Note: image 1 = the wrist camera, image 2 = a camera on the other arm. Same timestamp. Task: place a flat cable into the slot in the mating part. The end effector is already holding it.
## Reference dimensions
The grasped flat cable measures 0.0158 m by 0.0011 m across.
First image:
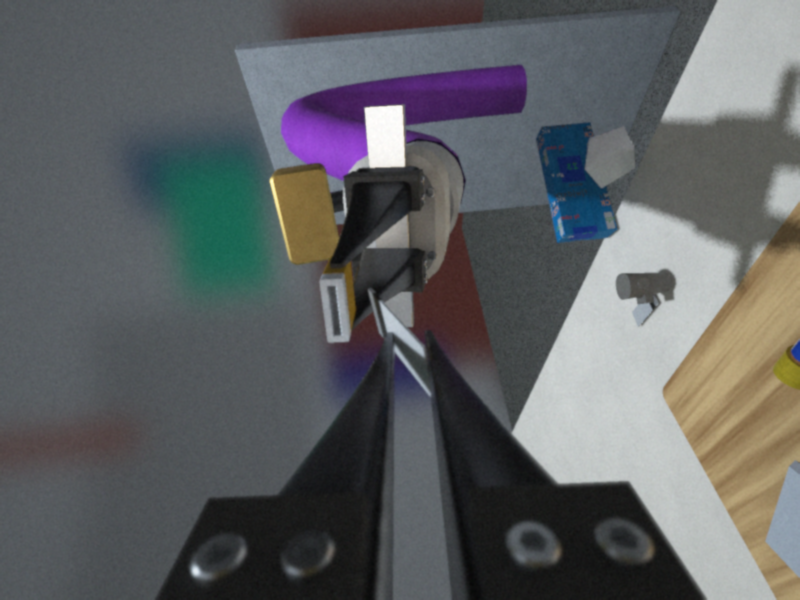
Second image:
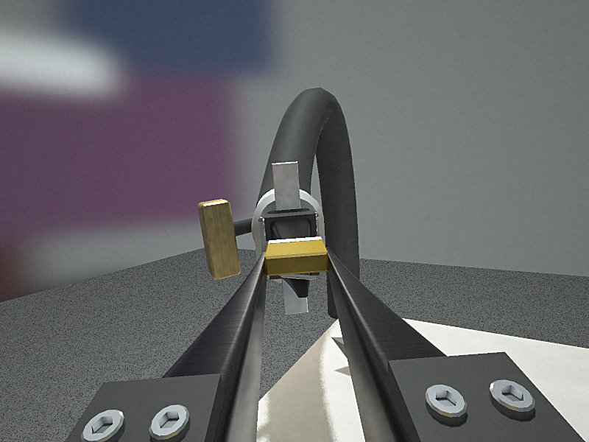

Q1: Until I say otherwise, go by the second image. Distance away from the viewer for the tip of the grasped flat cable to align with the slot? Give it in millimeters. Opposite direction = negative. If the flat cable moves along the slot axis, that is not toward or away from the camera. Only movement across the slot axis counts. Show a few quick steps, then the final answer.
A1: The second image: leading end at [297, 275], slot at [295, 246]
The first image: leading end at [375, 310], slot at [334, 311]
Let g be the gap along the axis, d the offset away from the second image's camera, and s the offset to the right in the second image
s ≈ 0.0 mm
In the second image it looks -12.2 mm out along the axis: 0.25 g - 0.97 d = -12.2
In the first image it looks -3.9 mm out along the axis: 0.45 g - 0.33 d + 0.83 s = -3.9
Solving: g = 0.7 mm, d = 12.8 mm
=> -12.8
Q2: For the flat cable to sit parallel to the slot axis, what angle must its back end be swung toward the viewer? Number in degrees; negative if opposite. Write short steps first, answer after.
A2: Leading end at [297, 275]
30 mm back along its center line: [297, 277]
If it were straight, that would be at [296, 255]
The difference has a component of 20.5 px away from the viewer
At about 1.87 px/mm, that's 20.5 / 1.87 = 11.0 mm
Its back end leans asin(11.0 / 30) = 22° that way, so its leading end points toward the viewer
=> 22
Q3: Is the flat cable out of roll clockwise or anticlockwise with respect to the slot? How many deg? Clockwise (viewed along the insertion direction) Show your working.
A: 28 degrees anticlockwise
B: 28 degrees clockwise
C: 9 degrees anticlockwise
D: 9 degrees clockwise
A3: Across its leading end, its midline runs from [279, 274] to [316, 277]
Matched to the slot, that would run from [278, 277] to [316, 274]
So it's rolled about 9° anticlockwise
=> C
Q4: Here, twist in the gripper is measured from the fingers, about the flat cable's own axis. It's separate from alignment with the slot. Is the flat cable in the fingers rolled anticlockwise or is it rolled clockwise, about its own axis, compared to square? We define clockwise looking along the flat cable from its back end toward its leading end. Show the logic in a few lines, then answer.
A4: Across its leading end, its midline runs from [279, 274] to [316, 277]
Square in the fingers, that would run from [279, 277] to [316, 274]
So it's rolled about 9° anticlockwise
=> anticlockwise
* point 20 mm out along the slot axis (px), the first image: [324, 343]
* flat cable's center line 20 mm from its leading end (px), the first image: [398, 338]
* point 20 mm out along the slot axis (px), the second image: [294, 236]
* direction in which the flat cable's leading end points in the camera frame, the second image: [-0.01, -0.20, -0.98]
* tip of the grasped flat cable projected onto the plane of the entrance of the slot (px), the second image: [297, 276]
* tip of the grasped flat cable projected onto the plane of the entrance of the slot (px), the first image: [375, 309]
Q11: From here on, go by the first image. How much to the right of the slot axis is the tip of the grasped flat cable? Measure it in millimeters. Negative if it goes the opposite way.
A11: 12.3
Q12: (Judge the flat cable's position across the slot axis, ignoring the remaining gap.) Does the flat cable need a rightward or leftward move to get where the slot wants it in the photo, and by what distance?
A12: Leftward, 12.3 mm
